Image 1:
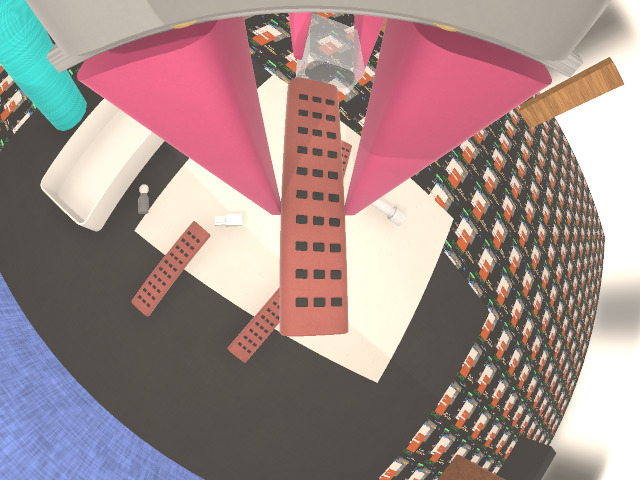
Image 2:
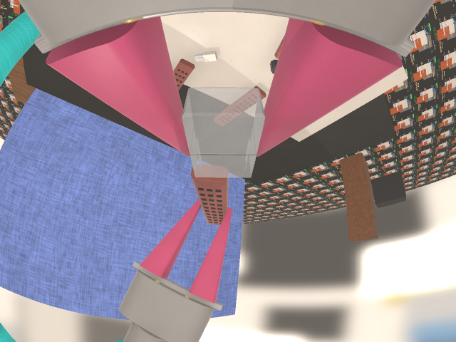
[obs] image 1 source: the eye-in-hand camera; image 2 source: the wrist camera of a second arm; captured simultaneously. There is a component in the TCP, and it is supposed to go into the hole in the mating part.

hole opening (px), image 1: (330, 74)
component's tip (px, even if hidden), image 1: (312, 88)
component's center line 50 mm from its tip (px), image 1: (312, 154)
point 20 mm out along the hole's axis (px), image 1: (331, 94)
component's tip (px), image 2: (209, 172)
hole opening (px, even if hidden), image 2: (223, 163)
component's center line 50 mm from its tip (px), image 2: (213, 196)
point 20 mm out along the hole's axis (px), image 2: (223, 177)
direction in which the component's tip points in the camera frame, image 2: [0.00, -0.51, -0.86]
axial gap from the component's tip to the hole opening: 16.6 mm
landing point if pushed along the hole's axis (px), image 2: (208, 161)
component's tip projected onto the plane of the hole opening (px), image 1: (313, 72)

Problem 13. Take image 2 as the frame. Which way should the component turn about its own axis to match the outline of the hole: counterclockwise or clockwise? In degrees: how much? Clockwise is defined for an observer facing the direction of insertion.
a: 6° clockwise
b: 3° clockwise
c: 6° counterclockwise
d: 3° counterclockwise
a

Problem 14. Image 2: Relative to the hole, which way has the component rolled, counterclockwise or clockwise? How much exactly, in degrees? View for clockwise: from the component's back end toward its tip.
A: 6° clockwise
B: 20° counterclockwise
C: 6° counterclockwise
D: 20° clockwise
C

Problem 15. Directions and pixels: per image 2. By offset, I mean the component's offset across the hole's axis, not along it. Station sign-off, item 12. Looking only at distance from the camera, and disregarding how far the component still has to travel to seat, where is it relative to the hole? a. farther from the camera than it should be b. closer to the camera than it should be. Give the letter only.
a

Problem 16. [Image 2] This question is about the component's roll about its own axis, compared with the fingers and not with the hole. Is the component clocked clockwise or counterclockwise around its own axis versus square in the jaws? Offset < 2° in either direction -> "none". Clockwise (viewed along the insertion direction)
clockwise

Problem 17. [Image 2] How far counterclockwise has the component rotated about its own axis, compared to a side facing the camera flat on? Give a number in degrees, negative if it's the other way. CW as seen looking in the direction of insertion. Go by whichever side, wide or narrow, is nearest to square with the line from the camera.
16

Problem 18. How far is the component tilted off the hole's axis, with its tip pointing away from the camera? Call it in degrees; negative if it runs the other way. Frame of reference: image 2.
-1

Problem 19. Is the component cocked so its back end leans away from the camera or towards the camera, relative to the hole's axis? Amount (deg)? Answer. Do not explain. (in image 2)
away, 1°

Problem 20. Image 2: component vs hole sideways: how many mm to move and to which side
11.2 mm, right

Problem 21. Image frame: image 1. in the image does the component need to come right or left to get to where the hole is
right

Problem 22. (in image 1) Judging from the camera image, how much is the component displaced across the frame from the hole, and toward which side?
11.2 mm toward the left
